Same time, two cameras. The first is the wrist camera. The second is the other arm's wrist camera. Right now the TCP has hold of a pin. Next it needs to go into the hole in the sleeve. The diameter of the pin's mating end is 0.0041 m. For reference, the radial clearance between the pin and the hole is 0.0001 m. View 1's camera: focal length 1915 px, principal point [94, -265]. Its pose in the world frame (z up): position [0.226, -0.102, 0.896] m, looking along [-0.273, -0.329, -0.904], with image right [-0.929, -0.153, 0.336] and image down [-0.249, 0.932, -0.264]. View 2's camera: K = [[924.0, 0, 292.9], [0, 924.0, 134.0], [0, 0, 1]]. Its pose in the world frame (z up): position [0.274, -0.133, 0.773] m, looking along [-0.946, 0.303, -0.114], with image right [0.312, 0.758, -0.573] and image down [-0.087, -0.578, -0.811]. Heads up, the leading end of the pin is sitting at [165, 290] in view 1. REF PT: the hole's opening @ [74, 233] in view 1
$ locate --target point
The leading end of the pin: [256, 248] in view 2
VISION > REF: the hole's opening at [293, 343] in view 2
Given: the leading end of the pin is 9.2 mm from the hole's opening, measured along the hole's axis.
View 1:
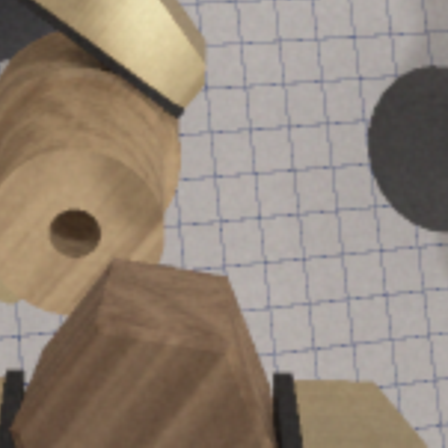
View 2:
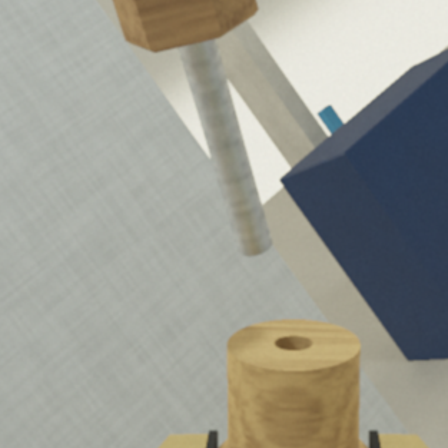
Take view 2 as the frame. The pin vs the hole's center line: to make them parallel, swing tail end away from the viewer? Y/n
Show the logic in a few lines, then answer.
If it were straight, the pin would be seen about 74° from end-on
It's seen about 62° from end-on
Its tail end leans 74 - 62 = 12° toward the viewer, so its tip points away from the viewer
=> Yes

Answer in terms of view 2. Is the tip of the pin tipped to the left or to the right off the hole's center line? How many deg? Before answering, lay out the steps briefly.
Tip at [256, 248]
20 mm back along its center line: [210, 90]
If it were straight, that would be at [255, 76]
The difference has a component of 43.2 px to the left
At about 9.07 px/mm, that's 43.2 / 9.07 = 4.8 mm
Its tail end leans asin(4.8 / 20) = 14° that way, so its tip points to the right
=> Right, 14°

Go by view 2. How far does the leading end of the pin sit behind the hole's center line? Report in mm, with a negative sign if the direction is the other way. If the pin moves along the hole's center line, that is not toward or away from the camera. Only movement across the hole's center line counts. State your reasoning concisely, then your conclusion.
View 2: tip at [256, 248], hole at [293, 343]
View 1: tip at [165, 290], hole at [74, 233]
Let g be the gap along the axis, d the offset away from view 2's camera, and s the offset to the right in view 2
s ≈ -4.2 mm
In view 2 it looks 10.7 mm out along the axis: 0.93 g + 0.38 d + 0.01 s = 10.7
In view 1 it looks 7.4 mm across the axis (right is positive): 0.86 d - 0.52 s = 7.4
Solving: g = 9.1 mm, d = 6.1 mm
=> 6.1

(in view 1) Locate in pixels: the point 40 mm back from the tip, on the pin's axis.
[150, 416]

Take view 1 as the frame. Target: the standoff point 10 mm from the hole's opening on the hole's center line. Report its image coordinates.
[69, 293]

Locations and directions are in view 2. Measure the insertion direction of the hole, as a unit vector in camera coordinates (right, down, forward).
[0.00, 0.99, 0.16]

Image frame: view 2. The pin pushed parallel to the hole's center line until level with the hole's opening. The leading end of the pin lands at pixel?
[256, 323]

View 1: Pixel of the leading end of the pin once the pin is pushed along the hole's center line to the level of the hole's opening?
[164, 235]

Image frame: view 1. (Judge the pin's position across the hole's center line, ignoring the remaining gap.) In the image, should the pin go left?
Yes

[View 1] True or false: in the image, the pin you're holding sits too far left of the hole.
False
